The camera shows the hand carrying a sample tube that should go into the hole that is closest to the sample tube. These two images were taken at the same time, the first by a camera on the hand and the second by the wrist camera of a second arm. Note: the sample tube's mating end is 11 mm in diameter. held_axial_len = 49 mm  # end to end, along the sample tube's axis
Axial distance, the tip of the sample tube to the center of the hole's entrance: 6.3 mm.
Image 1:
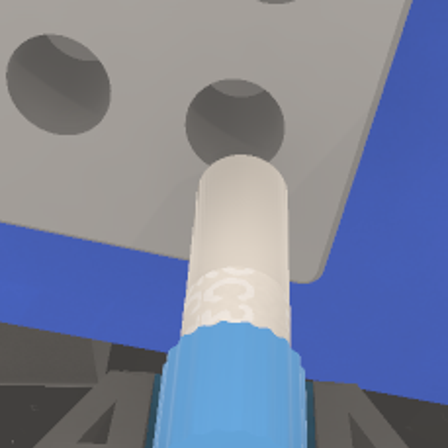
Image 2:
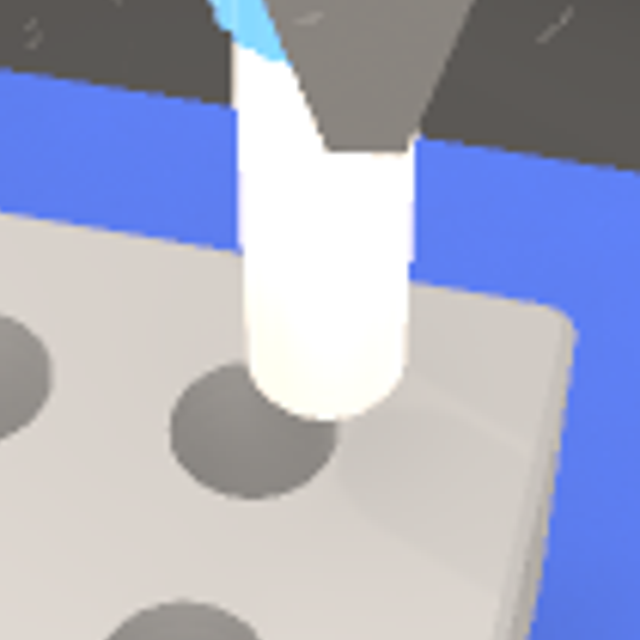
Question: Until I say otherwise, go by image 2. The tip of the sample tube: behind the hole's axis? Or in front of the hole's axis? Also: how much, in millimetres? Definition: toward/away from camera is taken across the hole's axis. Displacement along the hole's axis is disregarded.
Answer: 0.9 mm behind
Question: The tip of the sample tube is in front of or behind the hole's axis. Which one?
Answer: behind
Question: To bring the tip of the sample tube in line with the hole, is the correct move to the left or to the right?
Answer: left
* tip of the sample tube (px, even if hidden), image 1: x=242, y=192
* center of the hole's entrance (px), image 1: x=235, y=127
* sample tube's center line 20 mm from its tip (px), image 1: x=238, y=289
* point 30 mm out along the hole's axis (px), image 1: x=226, y=268
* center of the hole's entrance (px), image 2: x=253, y=428
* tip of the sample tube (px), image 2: x=325, y=361
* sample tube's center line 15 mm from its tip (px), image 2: x=326, y=215
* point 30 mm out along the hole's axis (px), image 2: x=242, y=132
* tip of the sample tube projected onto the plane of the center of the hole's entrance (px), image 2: x=325, y=416
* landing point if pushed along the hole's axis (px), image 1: x=243, y=166
